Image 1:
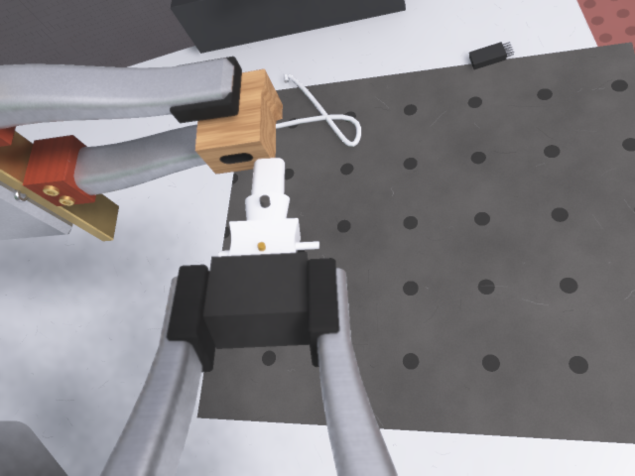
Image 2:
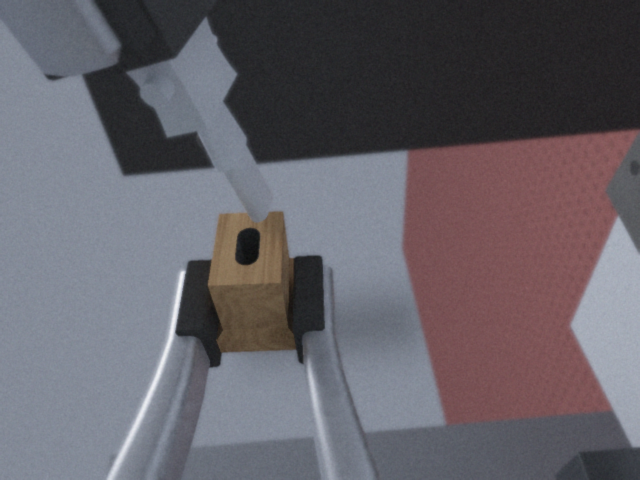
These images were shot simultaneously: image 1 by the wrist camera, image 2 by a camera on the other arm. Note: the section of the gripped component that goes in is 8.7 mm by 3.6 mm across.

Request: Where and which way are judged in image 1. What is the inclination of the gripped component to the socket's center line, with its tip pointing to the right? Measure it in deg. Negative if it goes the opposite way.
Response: 1.9

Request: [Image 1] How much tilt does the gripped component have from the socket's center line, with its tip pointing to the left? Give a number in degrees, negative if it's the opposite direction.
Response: -1.9

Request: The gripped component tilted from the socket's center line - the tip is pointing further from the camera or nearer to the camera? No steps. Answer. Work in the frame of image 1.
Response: Further

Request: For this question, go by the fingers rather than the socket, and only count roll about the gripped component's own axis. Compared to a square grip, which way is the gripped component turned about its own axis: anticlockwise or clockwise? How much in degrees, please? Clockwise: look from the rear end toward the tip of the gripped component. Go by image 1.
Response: 0.0°

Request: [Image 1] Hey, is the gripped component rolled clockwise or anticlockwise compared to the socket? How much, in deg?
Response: Clockwise, 11.0°

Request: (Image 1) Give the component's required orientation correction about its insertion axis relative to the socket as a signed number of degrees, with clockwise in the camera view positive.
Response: -11.0°
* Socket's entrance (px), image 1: (236, 158)
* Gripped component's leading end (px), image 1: (269, 163)
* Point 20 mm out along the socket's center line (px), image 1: (233, 223)
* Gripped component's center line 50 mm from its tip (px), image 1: (260, 316)
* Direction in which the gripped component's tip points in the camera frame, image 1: [-0.02, -0.76, 0.65]
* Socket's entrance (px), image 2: (247, 246)
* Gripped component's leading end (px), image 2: (262, 208)
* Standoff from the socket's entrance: 1 mm
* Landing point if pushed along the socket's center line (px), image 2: (263, 212)
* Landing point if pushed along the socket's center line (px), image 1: (269, 158)

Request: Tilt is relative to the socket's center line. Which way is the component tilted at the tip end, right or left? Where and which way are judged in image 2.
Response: Right

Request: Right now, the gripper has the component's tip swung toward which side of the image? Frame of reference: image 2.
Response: Right

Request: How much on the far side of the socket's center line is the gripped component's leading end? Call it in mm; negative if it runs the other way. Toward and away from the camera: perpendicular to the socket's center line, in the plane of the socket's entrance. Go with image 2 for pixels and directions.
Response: 8

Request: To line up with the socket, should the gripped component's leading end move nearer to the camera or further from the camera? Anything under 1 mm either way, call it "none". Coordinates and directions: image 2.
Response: Nearer
